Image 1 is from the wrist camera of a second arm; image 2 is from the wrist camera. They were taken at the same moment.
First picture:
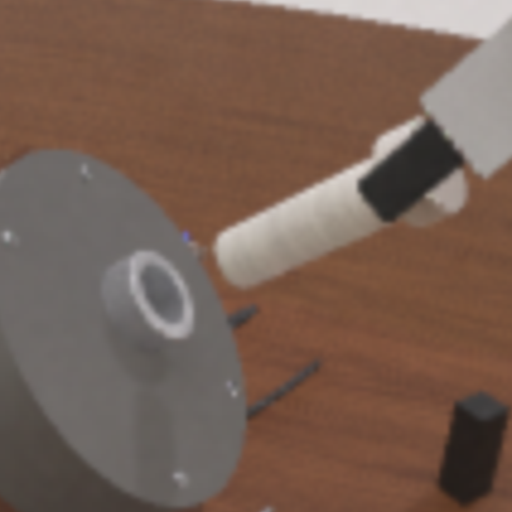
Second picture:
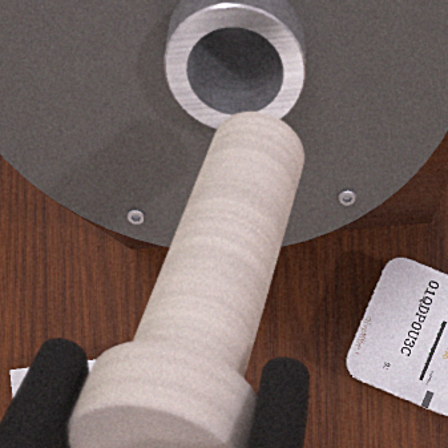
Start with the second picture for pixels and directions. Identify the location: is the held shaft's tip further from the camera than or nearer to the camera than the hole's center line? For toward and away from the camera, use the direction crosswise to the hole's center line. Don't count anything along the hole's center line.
Further

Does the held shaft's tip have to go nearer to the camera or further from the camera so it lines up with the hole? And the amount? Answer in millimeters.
2 mm nearer

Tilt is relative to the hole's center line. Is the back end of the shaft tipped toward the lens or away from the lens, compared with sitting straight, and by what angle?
Away from the lens, 2°

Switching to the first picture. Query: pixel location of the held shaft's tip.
(237, 259)

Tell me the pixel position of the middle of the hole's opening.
(163, 293)

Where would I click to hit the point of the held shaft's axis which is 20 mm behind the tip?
(291, 234)

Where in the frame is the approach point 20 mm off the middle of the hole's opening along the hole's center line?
(218, 264)

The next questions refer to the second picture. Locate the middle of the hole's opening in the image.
(235, 73)

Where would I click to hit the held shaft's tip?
(258, 152)

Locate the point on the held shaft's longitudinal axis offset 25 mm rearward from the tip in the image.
(228, 243)

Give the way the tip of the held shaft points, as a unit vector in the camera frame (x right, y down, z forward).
[0.16, -0.77, 0.62]

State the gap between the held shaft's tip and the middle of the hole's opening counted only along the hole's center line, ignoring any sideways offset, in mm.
23

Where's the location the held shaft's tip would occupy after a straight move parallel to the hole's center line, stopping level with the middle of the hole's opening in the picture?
(259, 81)

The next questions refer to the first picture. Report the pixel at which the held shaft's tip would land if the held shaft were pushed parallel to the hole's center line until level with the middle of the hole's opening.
(172, 293)

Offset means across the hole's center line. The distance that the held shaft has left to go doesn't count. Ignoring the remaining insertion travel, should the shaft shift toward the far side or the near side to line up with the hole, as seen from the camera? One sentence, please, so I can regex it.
It should shift toward the near side.
